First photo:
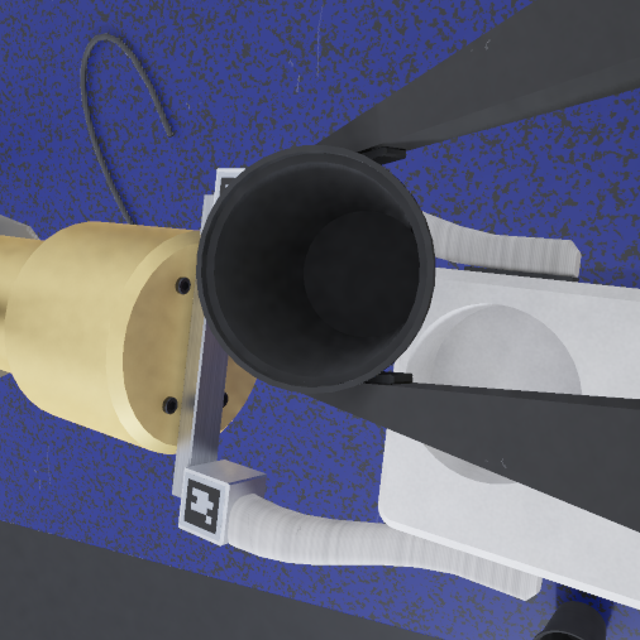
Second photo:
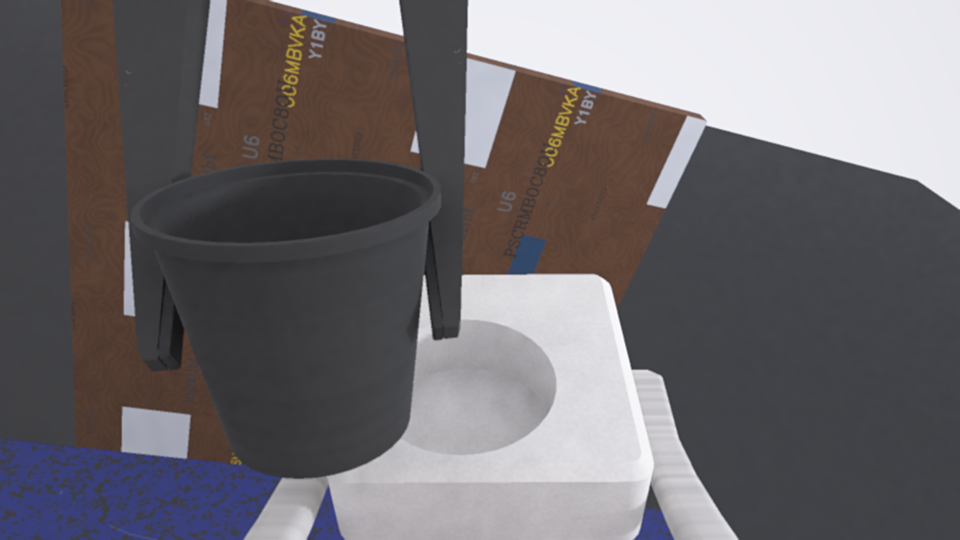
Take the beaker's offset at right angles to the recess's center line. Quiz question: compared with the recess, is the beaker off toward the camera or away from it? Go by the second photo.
Toward it

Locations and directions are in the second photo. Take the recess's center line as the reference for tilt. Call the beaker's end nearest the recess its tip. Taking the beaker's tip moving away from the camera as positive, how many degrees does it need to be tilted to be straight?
13.4°

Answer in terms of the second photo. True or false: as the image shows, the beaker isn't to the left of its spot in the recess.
False

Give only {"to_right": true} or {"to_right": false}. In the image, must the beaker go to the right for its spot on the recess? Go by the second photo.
{"to_right": true}

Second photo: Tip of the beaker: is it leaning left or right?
Left.

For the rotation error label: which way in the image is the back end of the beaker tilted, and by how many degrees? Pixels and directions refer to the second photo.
Right, 2.2°
